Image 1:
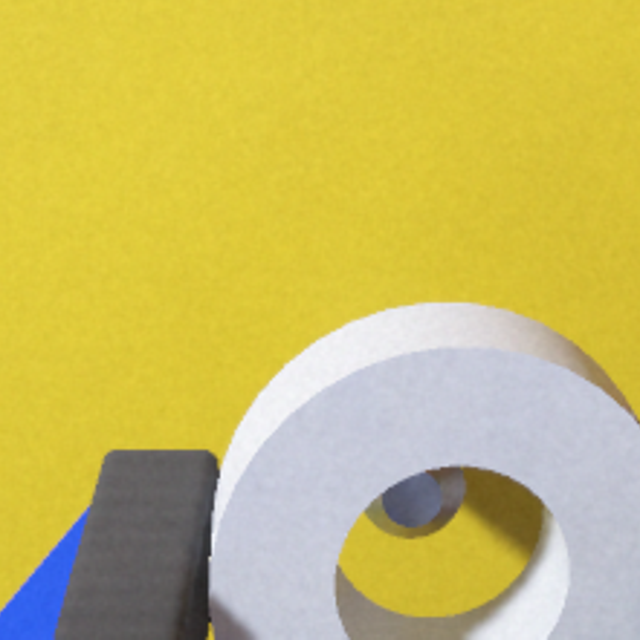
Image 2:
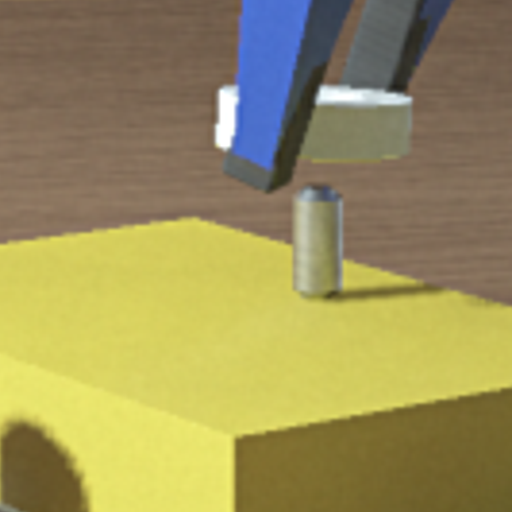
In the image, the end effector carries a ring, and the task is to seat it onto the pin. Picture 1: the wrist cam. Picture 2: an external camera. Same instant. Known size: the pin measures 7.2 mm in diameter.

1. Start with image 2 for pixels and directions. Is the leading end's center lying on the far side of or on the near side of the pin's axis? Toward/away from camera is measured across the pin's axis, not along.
Far side

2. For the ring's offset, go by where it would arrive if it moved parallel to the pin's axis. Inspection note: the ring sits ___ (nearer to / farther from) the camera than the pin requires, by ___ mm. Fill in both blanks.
Farther from, 1.9 mm

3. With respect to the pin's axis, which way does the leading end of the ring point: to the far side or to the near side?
Near side

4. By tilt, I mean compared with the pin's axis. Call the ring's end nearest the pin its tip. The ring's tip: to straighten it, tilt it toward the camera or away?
Away, by 3.6°.

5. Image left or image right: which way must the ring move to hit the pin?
Image right

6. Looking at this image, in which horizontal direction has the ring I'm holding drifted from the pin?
To the left.

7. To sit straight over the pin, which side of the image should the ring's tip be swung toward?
Right

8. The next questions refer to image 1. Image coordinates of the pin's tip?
(412, 498)

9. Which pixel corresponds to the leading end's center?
(436, 514)

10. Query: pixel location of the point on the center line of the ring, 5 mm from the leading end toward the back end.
(446, 554)

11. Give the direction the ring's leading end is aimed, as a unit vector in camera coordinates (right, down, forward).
[-0.13, -0.10, 0.99]

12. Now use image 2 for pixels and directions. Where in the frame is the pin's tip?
(317, 186)

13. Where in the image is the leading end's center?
(313, 149)

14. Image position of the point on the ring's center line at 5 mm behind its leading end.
(315, 114)

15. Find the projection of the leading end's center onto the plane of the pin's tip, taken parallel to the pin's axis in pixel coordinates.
(313, 184)

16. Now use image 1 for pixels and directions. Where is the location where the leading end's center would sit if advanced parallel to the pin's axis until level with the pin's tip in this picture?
(433, 478)

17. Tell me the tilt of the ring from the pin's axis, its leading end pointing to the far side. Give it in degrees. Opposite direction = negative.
-0.9

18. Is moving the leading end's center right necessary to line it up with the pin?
No

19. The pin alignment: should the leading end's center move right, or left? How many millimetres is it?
1.5 mm left
